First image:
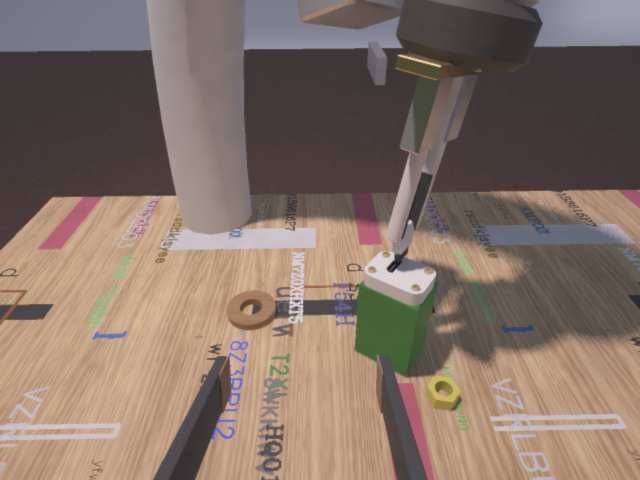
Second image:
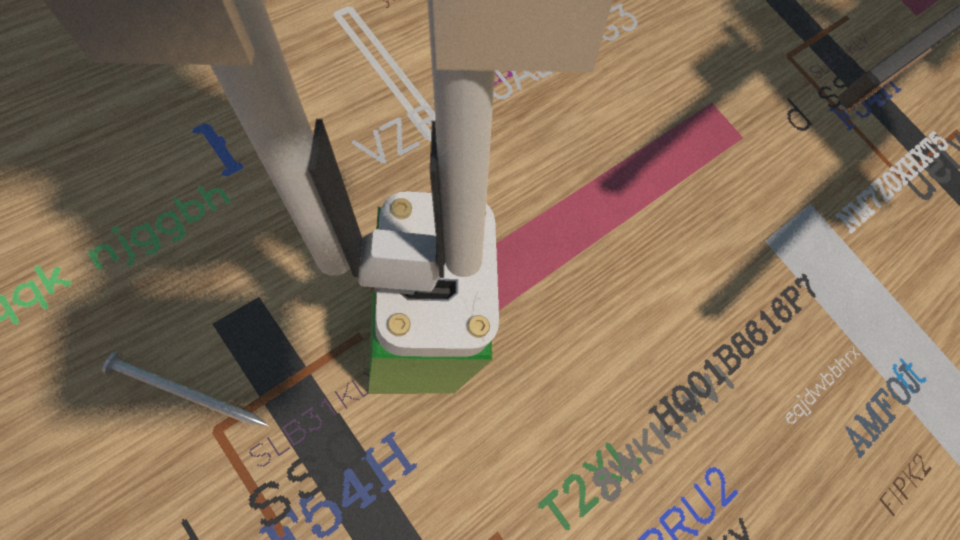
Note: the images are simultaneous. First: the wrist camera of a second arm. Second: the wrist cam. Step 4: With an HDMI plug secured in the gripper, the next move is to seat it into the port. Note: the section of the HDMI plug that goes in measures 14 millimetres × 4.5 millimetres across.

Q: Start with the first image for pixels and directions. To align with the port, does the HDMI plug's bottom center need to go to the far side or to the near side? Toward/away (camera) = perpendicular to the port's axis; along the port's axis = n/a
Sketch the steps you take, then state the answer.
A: The first image: bottom at (400, 257), port at (393, 265)
The second image: bottom at (394, 284), port at (428, 289)
Let g be the gap along the axis, d the offset away from the first image's camera, and s the offset to the right in the first image
s ≈ 3.6 mm
In the first image it looks 6.3 mm out along the axis: 0.78 g + 0.63 d - 0.01 s = 6.3
In the second image it looks -1.7 mm out along the axis: 0.32 g - 0.62 d + 0.72 s = -1.7
Solving: g = 1.8 mm, d = 7.8 mm
Final answer: Near side

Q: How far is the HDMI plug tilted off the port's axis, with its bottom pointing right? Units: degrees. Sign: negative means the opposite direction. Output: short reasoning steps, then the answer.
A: Bottom at (400, 257)
10 mm back along its center line: (401, 245)
If it were straight, that would be at (401, 245)
The difference has a component of 0.4 px left
At about 1.53 px/mm, that's 0.4 / 1.53 = 0.3 mm
Its rear end leans asin(0.3 / 10) = 2° that way, so its bottom points right
Final answer: +2

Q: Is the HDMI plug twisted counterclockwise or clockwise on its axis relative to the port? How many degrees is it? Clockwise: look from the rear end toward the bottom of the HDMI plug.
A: 2° clockwise

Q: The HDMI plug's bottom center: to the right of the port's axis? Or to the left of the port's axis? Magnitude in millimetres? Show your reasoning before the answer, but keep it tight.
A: Bottom at (400, 257), port at (393, 265)
Gap along the axis ≈ 1.8 mm
Pushed straight in, it lands at (399, 259)
Its miss has a component of 5.4 px right
Scale that way ≈ 1.5 px/mm
Offset = 5.4 / 1.5 = 3.6 mm
Final answer: 3.6 mm right
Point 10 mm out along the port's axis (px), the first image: (395, 253)
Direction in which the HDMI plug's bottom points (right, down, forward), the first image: [0.03, 0.79, 0.61]
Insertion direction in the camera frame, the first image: [0.01, 0.80, 0.60]
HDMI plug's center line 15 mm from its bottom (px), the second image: (399, 264)
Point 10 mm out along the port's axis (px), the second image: (432, 276)
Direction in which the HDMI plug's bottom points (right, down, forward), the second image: [-0.22, 0.32, 0.92]
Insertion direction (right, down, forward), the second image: [-0.19, 0.33, 0.92]
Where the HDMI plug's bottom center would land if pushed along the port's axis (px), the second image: (393, 286)

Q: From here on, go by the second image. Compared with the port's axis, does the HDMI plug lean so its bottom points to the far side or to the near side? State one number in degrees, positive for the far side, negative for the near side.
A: +1
